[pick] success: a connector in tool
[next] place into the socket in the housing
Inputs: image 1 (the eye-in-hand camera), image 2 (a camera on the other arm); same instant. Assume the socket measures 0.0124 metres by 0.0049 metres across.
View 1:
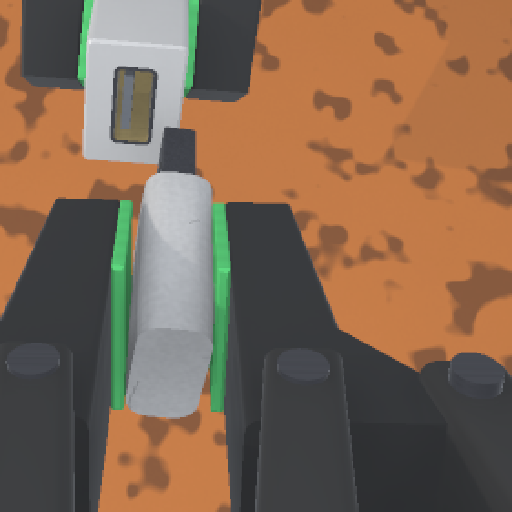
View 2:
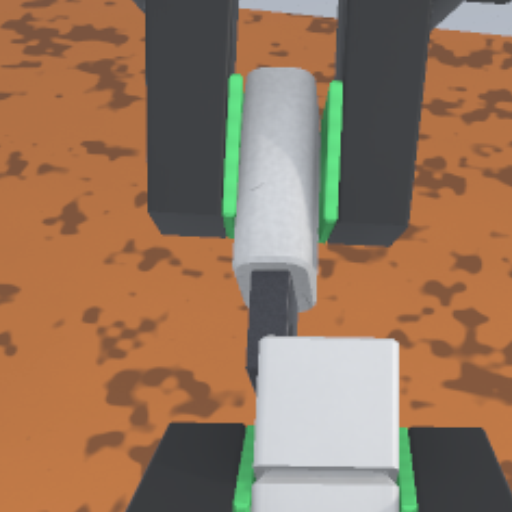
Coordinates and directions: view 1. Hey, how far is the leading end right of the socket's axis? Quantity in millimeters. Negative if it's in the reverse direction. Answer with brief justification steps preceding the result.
Leading end at [174, 159], socket at [133, 106]
Gap along the axis ≈ 0.6 mm
Pushed straight in, it lands at [174, 156]
Its miss has a component of 43.7 px right
Scale that way ≈ 6.96 px/mm
Offset = 43.7 / 6.96 = 6.3 mm
Answer: 6.3

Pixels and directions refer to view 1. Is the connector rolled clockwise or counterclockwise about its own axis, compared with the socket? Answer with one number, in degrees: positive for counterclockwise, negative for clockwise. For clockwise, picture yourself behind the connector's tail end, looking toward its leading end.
-3

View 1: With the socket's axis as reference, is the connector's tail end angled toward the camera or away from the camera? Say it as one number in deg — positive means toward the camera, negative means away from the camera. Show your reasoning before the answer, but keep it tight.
Leading end at [174, 159]
30 mm back along its center line: [169, 321]
If it were straight, that would be at [170, 321]
The difference has a component of 0.0 px away from the camera
At about 5.49 px/mm, that's 0.0 / 5.49 = 0.0 mm
Its tail end leans asin(0.0 / 30) = 0° that way
Answer: 0

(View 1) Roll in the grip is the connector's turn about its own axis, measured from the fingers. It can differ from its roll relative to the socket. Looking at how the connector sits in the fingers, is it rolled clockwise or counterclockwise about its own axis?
clockwise

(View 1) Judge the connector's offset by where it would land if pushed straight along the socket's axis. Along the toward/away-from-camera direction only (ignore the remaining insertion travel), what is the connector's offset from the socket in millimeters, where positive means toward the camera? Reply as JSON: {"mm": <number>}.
{"mm": -8.7}

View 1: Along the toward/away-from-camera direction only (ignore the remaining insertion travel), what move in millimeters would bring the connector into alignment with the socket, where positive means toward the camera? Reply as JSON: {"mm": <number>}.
{"mm": 8.7}

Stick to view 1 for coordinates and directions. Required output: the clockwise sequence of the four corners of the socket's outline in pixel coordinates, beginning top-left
[117, 69], [153, 72], [147, 142], [113, 139]

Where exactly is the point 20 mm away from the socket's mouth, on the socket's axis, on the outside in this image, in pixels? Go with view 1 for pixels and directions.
[124, 205]

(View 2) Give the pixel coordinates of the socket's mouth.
[328, 369]

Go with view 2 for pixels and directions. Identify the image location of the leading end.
[271, 386]

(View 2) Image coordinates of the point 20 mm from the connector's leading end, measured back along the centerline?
[278, 228]

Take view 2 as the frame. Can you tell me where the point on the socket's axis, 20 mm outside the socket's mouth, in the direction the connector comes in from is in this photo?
[332, 201]

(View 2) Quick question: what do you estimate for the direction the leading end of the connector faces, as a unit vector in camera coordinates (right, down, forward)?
[-0.01, 0.92, -0.39]

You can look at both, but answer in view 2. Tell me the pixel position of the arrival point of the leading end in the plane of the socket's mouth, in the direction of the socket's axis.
[270, 391]
